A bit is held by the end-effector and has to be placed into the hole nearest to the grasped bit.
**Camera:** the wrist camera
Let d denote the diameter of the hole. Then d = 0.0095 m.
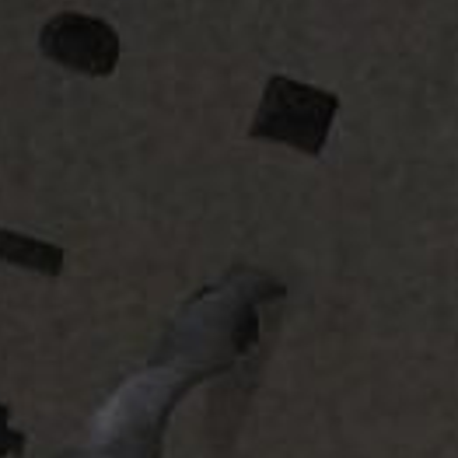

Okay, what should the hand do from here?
Tilt the bit's tail end 6° right and 3° up in the image, pivoting on its leading end. Move the bit 5.4 mm left and 5.5 mm down in the image. Then slide it straight in.
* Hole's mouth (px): (220, 324)
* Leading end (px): (256, 280)
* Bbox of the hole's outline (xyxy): [182, 288, 257, 360]
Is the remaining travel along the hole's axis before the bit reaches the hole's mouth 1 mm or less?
Yes
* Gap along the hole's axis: 0.5 mm
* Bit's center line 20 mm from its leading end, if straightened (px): (210, 342)
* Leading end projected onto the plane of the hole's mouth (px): (257, 279)
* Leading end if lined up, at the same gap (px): (218, 326)
